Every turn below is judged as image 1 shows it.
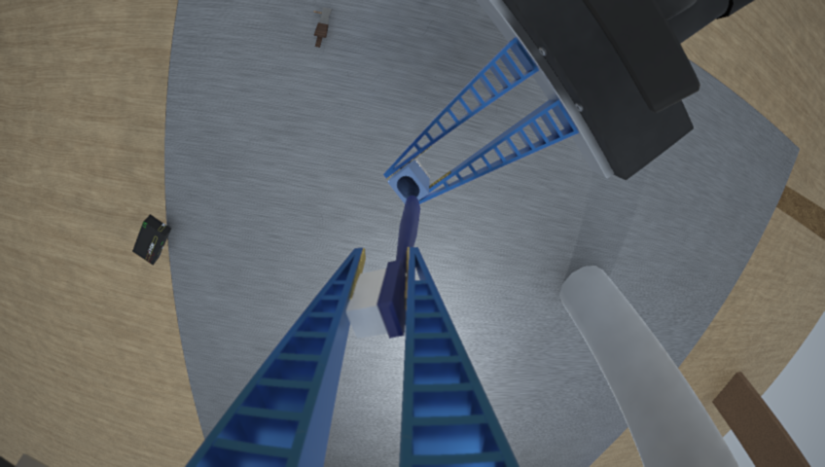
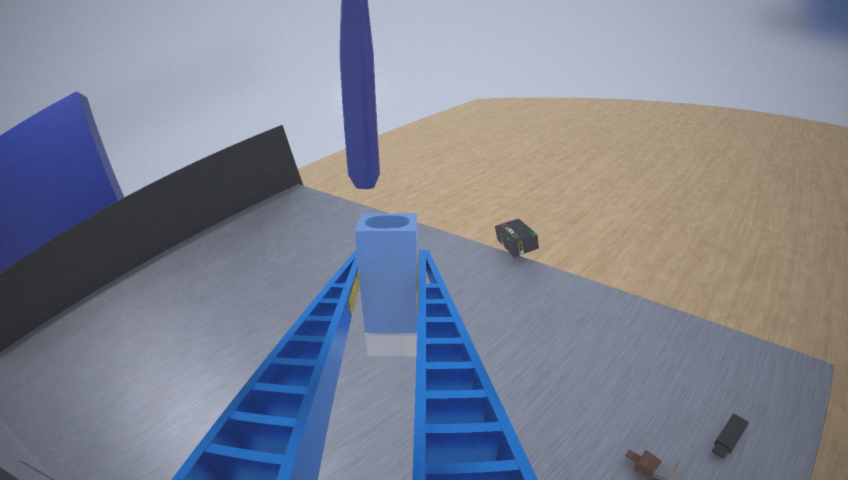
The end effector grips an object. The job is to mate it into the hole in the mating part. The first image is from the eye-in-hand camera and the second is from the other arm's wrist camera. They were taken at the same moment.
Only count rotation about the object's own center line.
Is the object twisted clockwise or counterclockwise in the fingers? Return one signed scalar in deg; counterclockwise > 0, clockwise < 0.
+14

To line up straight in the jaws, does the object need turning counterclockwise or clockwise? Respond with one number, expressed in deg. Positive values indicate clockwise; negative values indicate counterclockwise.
+14
